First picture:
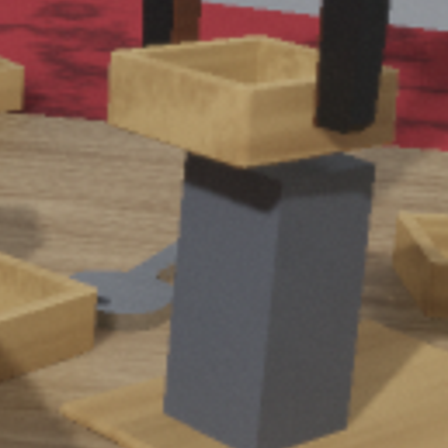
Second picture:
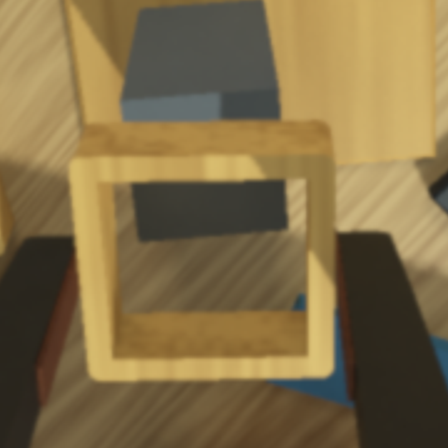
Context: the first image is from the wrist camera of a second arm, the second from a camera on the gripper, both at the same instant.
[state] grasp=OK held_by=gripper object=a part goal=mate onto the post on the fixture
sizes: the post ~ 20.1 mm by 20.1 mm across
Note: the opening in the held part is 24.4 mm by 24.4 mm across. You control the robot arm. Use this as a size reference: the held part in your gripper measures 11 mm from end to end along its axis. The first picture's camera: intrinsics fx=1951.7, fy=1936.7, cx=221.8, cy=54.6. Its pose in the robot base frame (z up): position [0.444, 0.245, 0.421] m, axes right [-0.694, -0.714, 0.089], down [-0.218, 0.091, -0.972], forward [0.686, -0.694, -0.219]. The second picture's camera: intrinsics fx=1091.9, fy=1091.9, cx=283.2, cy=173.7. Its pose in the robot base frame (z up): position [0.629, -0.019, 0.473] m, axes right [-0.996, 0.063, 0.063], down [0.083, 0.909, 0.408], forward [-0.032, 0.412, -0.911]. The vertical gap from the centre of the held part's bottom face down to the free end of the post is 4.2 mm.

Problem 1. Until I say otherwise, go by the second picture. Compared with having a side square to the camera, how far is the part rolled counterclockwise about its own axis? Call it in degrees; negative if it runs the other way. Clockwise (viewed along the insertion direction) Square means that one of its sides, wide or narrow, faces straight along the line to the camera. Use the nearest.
6.8
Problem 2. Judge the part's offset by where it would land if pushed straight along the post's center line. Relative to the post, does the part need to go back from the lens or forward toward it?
Forward toward the lens, 7.0 mm.
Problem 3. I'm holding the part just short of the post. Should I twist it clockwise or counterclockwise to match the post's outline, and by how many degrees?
Counterclockwise, 3.2 degrees.
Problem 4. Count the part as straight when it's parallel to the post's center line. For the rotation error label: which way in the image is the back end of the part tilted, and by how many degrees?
Left, 2.7°
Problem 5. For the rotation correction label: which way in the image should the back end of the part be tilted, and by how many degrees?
Right, 2.7°
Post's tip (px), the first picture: (281, 155)
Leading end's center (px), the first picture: (249, 133)
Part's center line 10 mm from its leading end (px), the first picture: (253, 67)
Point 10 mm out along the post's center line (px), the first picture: (287, 90)
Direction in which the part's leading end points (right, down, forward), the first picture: [-0.05, 0.98, 0.19]
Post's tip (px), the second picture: (207, 167)
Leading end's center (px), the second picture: (211, 230)
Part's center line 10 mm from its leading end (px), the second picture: (207, 269)
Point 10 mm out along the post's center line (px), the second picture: (206, 200)
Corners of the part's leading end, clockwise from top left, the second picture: (82, 122), (331, 118), (328, 329), (101, 333)
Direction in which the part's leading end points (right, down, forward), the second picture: [-0.02, -0.42, 0.91]
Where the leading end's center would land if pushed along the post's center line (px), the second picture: (211, 216)
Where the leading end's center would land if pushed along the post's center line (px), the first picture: (247, 161)
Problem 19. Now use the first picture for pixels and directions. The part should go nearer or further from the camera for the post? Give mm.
Further, 5.1 mm.
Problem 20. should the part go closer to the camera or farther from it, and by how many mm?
farther from the camera, 5.1 mm
